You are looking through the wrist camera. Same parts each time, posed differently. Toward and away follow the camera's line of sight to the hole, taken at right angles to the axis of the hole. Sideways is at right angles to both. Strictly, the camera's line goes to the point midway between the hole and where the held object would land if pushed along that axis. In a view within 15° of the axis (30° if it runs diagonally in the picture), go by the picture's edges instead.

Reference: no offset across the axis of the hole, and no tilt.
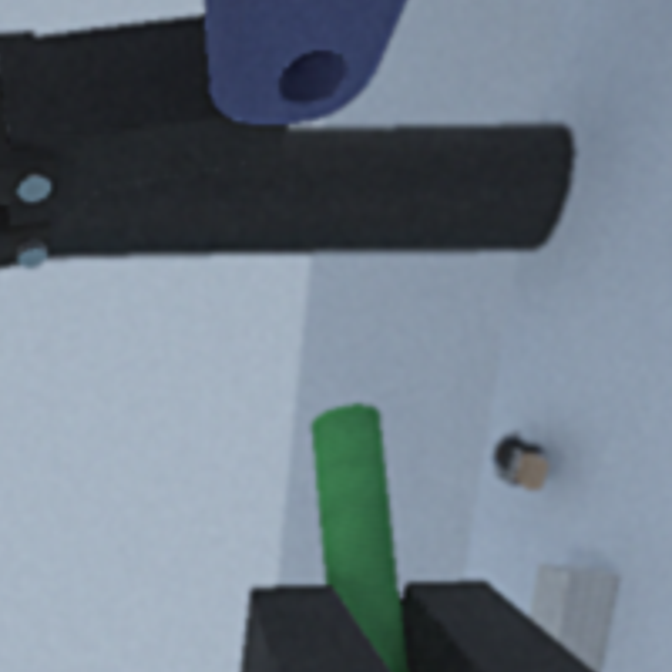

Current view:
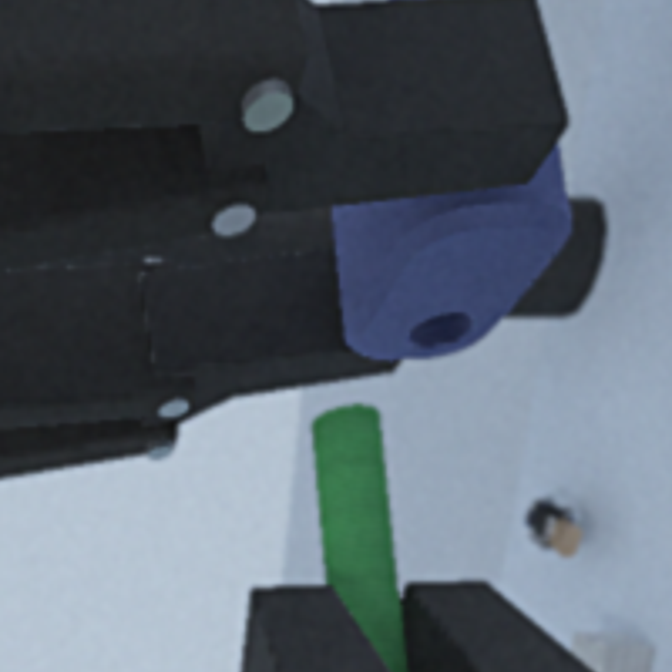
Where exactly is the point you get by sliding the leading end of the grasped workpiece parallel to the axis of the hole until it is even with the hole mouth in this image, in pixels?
(329, 254)

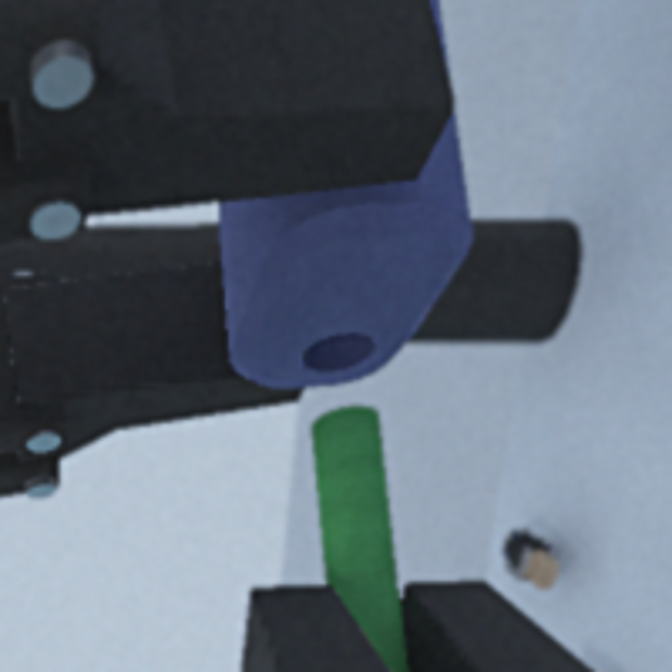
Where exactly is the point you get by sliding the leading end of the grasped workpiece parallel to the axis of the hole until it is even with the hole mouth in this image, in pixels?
(337, 355)

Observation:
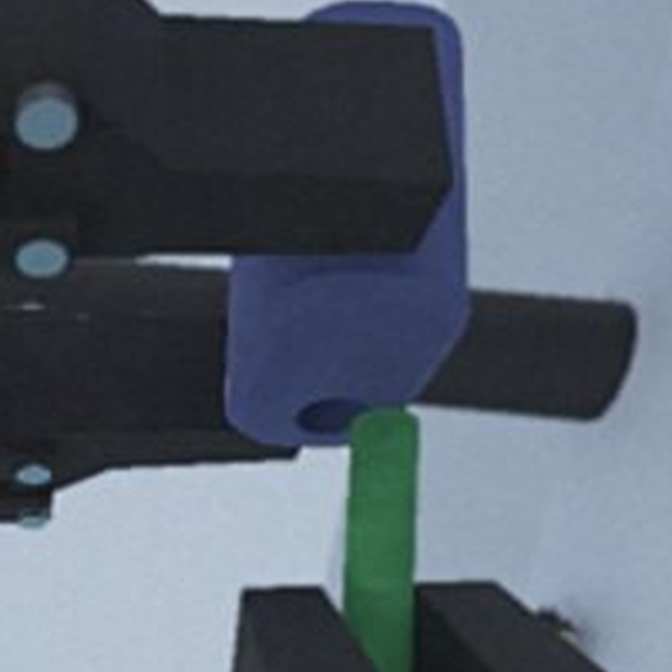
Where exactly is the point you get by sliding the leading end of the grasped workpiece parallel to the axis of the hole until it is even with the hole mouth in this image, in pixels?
(384, 423)

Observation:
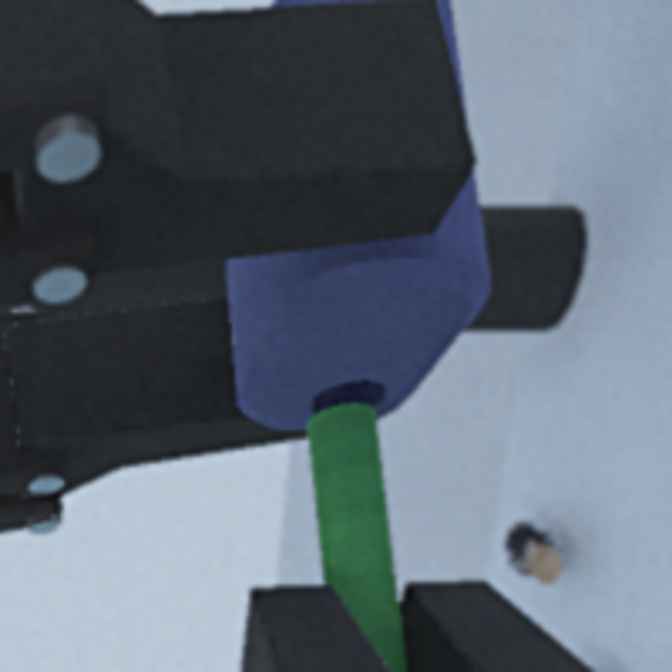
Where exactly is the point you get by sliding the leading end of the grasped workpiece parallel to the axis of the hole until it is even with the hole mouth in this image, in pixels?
(339, 405)

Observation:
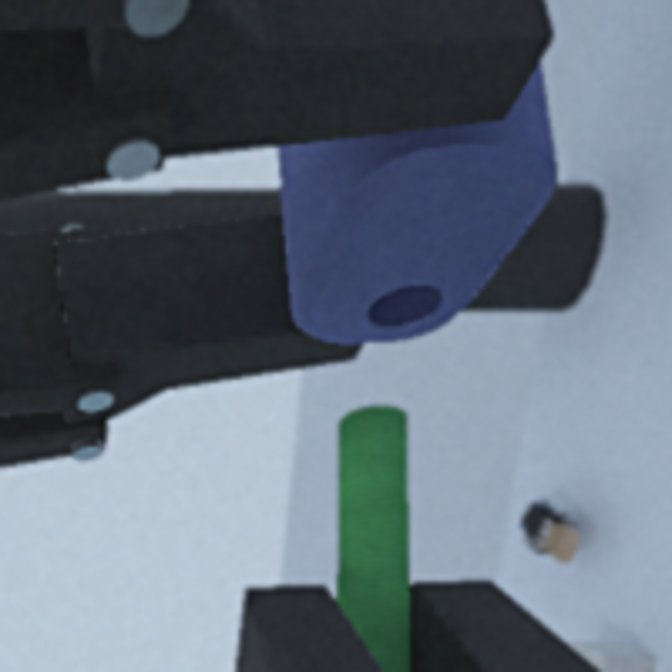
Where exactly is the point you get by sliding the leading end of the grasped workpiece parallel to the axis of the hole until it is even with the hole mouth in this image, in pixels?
(363, 327)

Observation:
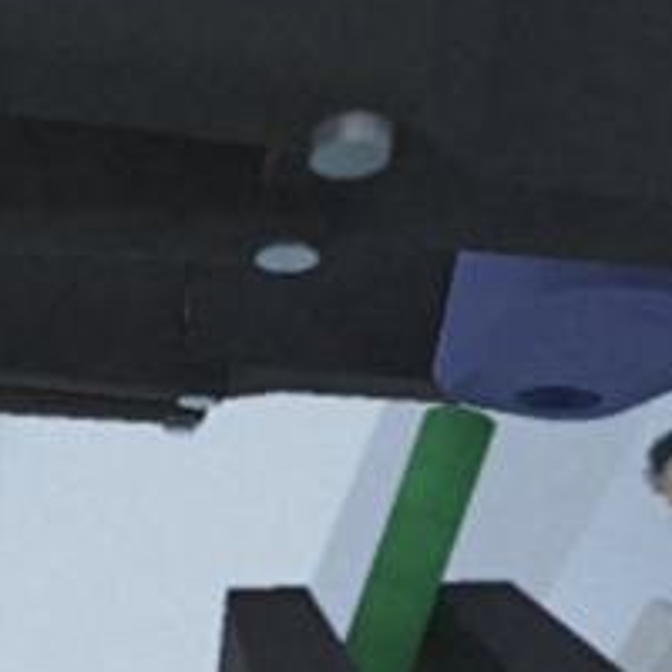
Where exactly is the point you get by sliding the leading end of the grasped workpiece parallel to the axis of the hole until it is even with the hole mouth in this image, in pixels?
(463, 405)
